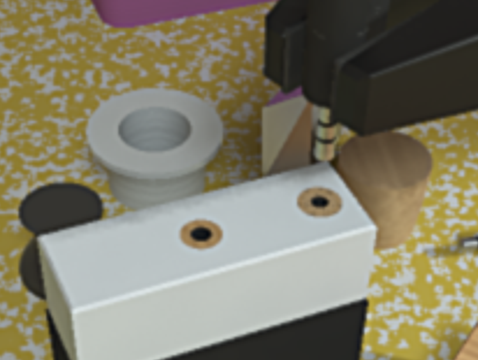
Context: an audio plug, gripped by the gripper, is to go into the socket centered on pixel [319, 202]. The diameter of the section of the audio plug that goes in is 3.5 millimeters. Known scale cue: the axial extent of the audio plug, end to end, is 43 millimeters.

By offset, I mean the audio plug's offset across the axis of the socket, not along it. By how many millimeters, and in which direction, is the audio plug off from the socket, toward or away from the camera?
15.3 mm toward the camera
